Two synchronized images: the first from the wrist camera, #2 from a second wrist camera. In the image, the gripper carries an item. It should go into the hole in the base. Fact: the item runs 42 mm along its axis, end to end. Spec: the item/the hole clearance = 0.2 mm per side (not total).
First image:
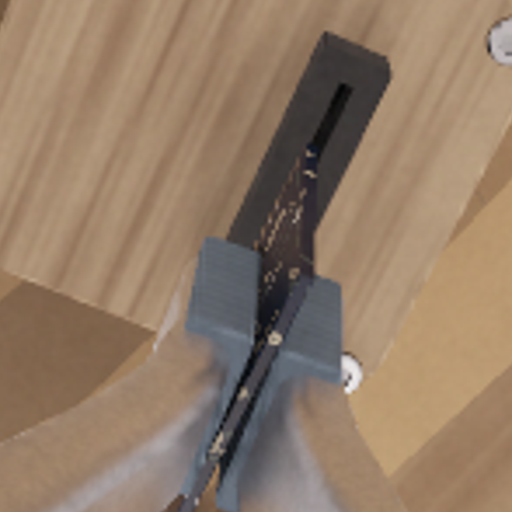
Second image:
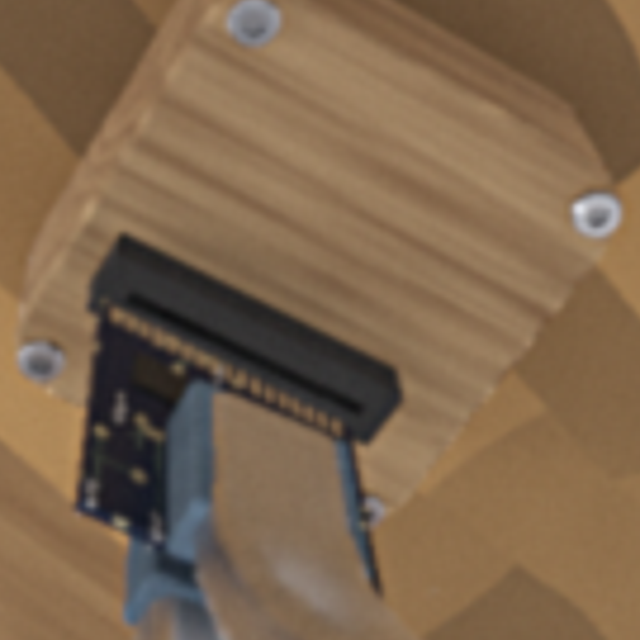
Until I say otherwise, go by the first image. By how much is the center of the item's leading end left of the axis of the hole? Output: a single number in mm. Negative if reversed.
5

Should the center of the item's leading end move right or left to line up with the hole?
Right

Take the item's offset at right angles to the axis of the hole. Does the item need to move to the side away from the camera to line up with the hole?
No

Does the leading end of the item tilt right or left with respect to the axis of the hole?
Right

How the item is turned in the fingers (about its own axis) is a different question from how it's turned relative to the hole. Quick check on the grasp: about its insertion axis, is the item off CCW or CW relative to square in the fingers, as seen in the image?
CW

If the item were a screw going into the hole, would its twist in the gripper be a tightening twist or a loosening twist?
It would be a tightening twist of 4 degrees.
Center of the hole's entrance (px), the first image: (288, 206)
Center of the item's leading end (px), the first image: (250, 267)
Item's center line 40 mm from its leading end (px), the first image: (231, 416)
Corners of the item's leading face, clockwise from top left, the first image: (306, 142), (317, 147), (197, 385), (186, 380)
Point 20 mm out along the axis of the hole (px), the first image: (291, 264)
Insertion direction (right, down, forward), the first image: [0.03, -0.37, 0.93]
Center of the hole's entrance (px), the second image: (248, 355)
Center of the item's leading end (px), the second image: (226, 369)
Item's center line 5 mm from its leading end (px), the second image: (227, 390)
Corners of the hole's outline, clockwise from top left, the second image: (131, 290), (367, 406), (359, 416), (124, 301)
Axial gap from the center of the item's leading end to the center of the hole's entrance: 12 mm
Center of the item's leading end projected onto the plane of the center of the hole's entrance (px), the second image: (224, 320)
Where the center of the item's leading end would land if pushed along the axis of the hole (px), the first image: (250, 233)

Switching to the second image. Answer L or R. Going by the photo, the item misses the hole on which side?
L

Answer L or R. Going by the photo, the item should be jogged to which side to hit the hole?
R
